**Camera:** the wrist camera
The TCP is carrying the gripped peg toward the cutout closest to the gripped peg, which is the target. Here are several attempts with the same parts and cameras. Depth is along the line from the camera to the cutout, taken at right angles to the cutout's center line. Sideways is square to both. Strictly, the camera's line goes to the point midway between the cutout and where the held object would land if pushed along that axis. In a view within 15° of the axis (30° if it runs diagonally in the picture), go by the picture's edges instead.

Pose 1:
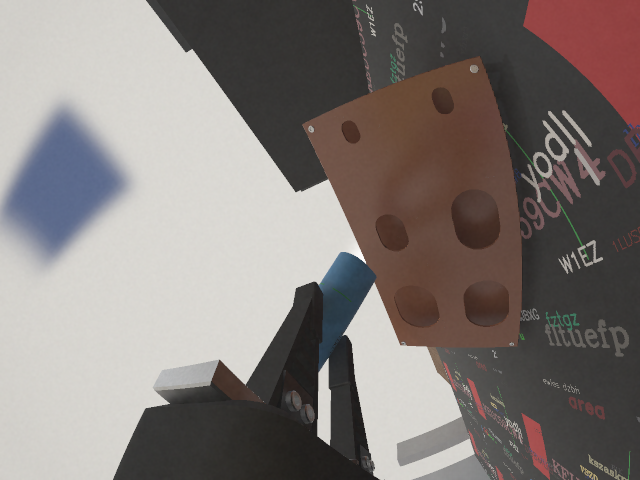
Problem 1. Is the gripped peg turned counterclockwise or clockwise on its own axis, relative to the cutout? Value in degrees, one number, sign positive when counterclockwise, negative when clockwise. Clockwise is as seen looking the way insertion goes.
4

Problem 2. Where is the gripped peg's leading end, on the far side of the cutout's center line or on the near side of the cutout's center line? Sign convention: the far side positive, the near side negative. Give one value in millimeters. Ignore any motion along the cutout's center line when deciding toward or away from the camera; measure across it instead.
7.8

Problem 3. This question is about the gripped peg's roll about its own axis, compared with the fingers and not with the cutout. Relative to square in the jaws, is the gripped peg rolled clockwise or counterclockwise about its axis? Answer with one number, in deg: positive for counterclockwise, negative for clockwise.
1

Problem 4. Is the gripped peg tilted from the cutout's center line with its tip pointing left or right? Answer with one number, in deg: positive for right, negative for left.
1

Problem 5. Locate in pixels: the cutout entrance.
(392, 233)

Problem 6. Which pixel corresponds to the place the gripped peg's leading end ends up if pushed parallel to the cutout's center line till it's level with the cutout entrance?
(376, 235)

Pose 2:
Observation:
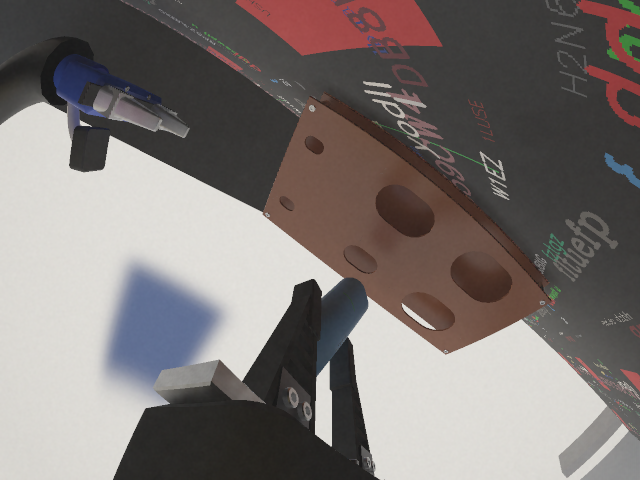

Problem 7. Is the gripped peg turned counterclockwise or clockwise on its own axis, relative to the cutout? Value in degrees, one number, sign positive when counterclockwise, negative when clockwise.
-34

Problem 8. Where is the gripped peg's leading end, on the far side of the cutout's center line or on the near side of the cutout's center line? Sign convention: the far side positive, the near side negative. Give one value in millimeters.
1.8

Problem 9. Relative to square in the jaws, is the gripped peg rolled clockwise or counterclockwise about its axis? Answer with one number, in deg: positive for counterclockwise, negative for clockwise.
0

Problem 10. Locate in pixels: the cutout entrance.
(360, 259)

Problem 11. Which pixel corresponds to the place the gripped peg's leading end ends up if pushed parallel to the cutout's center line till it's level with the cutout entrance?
(369, 267)

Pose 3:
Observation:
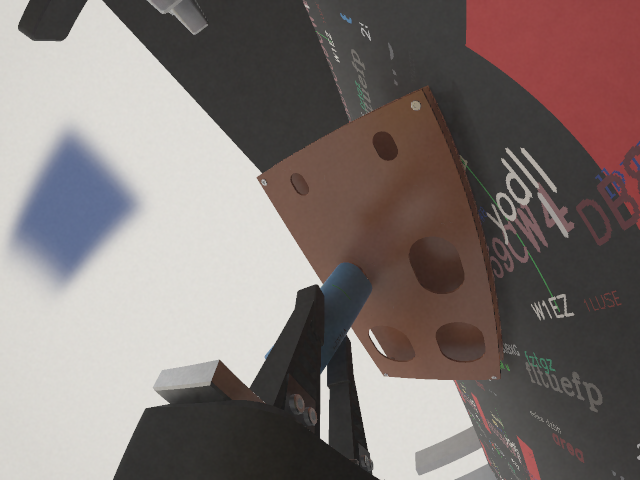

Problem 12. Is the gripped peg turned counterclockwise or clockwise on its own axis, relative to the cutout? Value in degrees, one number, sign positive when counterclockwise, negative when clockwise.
14

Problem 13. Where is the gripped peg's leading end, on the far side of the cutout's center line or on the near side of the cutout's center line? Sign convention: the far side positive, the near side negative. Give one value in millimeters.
-2.1

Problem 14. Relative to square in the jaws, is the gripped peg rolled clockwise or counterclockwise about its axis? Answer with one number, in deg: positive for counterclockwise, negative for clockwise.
19

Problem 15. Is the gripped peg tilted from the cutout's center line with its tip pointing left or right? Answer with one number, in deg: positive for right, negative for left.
2

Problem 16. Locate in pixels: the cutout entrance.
(354, 279)

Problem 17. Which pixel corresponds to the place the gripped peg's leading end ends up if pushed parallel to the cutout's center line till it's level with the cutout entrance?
(355, 277)

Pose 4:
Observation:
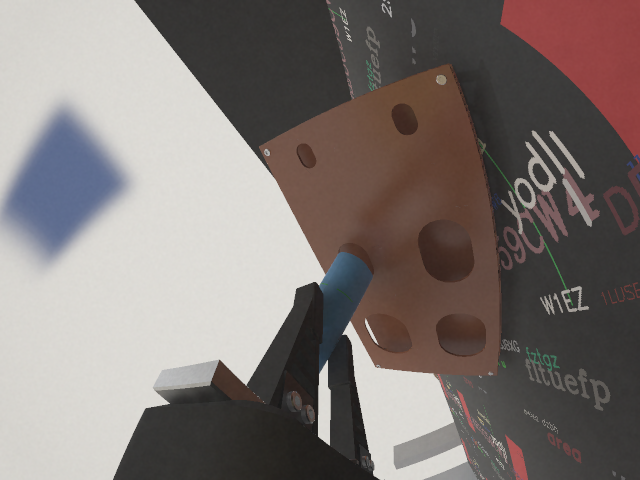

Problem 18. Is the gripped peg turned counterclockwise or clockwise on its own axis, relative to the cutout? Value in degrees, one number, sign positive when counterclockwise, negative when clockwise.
-7

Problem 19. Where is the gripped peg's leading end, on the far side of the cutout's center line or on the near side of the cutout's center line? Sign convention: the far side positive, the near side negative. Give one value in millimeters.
-1.7

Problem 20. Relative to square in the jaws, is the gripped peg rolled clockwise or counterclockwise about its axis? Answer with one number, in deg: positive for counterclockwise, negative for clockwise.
-9

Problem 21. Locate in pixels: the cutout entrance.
(356, 262)

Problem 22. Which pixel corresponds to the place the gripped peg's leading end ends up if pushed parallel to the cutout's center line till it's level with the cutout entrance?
(358, 261)

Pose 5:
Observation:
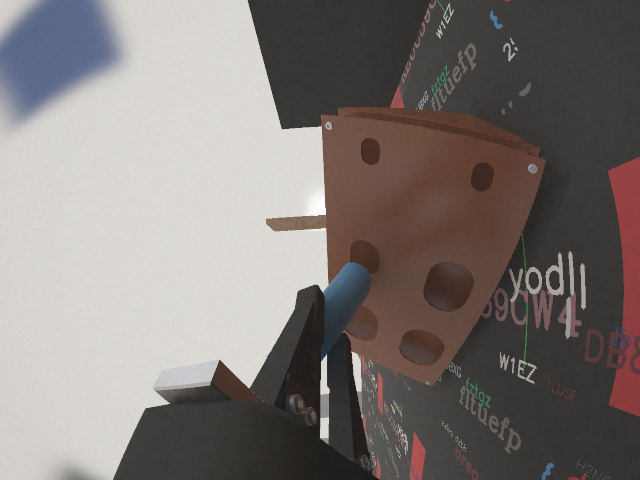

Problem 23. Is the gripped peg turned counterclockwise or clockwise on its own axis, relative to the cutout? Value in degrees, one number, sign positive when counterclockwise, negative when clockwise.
0

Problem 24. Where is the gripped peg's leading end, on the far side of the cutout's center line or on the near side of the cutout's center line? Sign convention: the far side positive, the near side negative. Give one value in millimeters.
8.5

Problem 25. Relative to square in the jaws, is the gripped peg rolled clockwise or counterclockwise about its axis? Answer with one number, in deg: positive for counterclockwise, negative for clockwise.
-26

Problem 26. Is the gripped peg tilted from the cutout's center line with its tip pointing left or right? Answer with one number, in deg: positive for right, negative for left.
0

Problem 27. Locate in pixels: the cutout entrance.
(364, 258)

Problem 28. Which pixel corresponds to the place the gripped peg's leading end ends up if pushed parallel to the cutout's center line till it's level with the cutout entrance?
(364, 270)

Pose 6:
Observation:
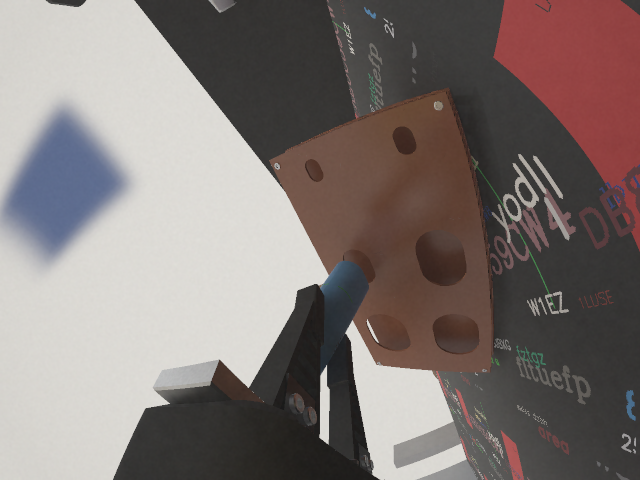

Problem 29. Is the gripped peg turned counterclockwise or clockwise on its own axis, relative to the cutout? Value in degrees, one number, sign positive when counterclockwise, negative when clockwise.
0

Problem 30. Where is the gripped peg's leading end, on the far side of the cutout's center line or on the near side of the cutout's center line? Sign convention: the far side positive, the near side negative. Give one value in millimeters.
0.0

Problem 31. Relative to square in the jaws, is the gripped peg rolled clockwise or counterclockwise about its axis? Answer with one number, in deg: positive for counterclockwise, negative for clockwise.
0

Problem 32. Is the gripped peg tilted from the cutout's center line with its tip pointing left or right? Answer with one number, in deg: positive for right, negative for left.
0

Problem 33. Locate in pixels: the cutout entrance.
(359, 267)

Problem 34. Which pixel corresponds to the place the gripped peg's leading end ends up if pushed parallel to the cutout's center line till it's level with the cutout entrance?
(359, 267)

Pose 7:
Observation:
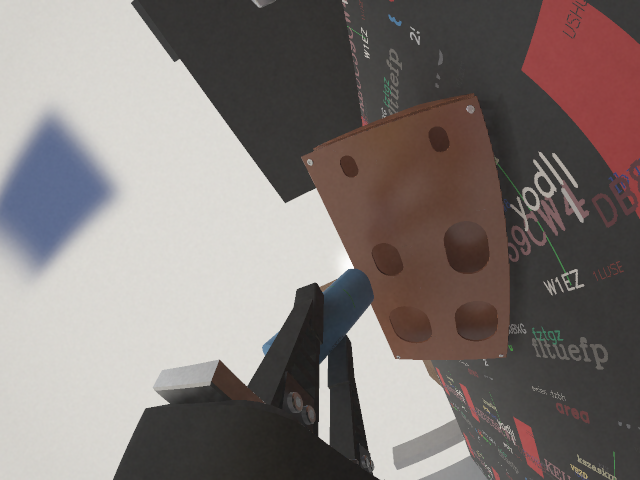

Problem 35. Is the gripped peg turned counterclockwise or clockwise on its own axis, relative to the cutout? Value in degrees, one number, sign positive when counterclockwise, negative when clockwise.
0

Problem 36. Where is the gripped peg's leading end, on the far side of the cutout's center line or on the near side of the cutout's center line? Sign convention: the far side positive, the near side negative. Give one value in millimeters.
8.1

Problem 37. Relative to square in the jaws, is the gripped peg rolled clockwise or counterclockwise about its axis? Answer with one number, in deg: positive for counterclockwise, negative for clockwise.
1

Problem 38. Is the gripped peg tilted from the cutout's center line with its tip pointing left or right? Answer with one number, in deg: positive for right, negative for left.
11

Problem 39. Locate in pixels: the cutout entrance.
(387, 260)

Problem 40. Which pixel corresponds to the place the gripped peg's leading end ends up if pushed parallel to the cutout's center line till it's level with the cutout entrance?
(370, 262)

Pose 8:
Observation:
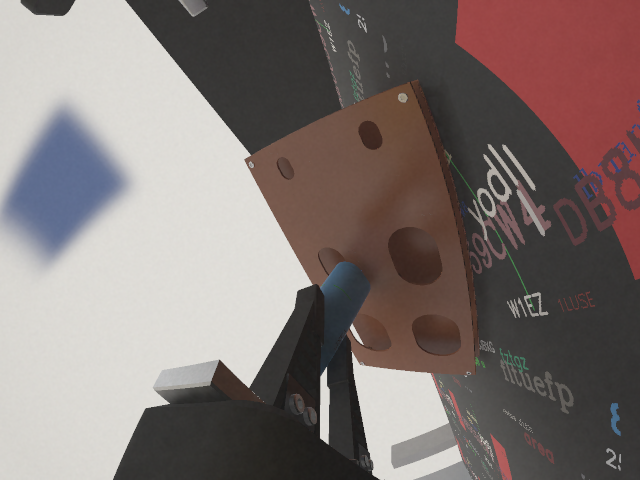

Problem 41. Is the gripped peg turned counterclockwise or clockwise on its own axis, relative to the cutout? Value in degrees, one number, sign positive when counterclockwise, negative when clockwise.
13

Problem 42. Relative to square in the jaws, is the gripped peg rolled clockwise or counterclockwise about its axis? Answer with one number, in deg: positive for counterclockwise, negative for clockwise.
13

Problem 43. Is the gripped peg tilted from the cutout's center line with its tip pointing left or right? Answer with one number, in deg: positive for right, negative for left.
1

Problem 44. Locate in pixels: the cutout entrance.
(334, 265)

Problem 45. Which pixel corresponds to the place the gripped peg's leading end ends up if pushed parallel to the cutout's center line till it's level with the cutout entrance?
(355, 275)
